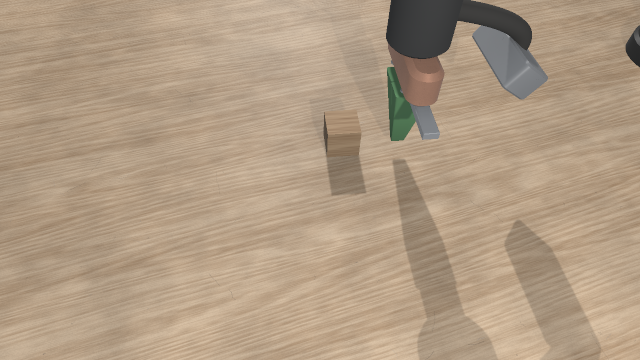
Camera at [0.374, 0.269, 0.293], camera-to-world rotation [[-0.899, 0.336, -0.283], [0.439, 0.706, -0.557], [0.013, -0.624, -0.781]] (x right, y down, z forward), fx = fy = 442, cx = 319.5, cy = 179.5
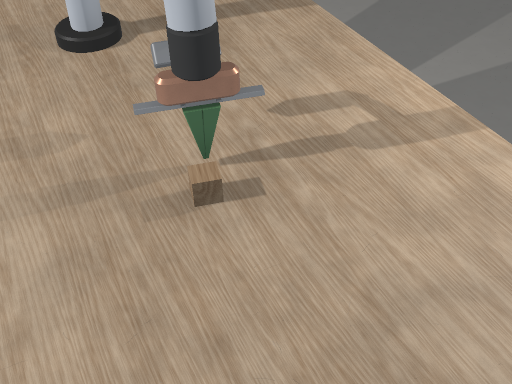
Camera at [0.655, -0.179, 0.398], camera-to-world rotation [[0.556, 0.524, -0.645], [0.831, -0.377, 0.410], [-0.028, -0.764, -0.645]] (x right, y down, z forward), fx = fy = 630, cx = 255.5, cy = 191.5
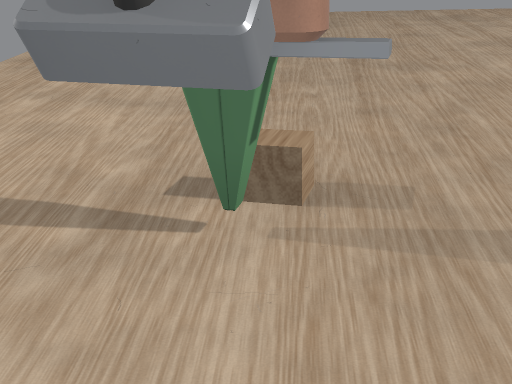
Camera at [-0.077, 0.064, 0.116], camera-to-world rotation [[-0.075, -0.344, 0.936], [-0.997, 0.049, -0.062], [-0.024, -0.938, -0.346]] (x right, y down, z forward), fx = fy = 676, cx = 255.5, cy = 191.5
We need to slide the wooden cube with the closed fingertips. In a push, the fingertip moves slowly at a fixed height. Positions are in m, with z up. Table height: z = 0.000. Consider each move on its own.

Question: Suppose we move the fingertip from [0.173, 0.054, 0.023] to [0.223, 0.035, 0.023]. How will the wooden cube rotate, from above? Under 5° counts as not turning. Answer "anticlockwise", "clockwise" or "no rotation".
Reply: no rotation

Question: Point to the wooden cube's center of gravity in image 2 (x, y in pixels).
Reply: [205, 183]

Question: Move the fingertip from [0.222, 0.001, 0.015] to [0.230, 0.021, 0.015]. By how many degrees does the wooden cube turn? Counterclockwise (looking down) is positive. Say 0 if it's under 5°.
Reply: 0

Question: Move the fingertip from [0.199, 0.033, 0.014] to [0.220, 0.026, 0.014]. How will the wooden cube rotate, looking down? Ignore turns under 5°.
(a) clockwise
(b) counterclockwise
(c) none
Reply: b

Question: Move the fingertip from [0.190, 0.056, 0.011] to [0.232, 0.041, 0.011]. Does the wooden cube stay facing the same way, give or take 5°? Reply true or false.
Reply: false

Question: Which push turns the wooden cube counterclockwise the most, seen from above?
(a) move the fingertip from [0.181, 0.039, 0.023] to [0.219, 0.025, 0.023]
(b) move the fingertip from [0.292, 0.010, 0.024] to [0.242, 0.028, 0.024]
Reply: (a)

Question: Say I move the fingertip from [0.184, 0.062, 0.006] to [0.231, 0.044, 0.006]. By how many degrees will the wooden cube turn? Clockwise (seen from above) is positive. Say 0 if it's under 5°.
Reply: 19
